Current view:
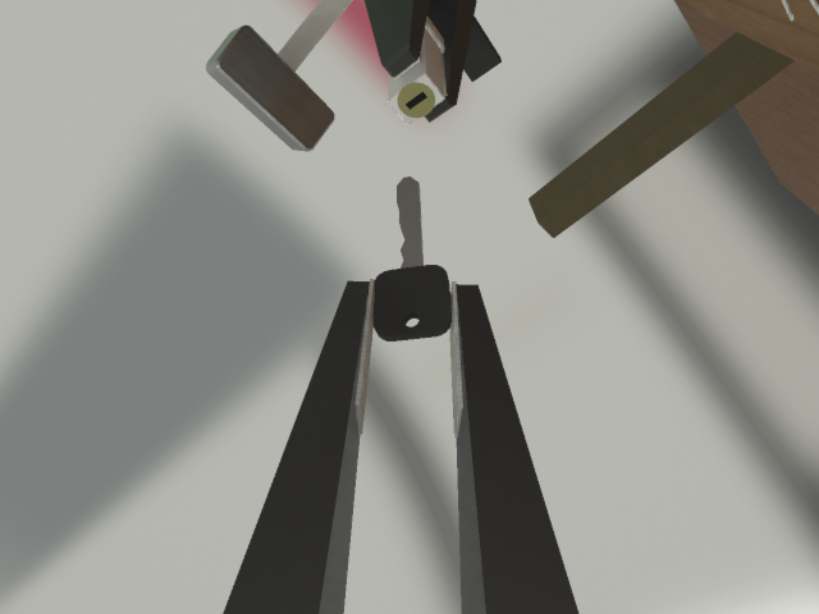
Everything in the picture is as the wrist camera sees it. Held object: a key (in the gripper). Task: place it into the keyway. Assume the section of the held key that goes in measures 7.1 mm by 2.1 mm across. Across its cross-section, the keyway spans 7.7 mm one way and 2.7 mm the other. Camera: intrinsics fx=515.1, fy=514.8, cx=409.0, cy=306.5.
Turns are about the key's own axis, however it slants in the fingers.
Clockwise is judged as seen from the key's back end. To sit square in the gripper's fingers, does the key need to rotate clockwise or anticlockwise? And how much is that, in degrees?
Clockwise, 12 deg
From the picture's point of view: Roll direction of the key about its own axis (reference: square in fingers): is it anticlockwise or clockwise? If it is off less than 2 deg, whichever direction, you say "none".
Anticlockwise
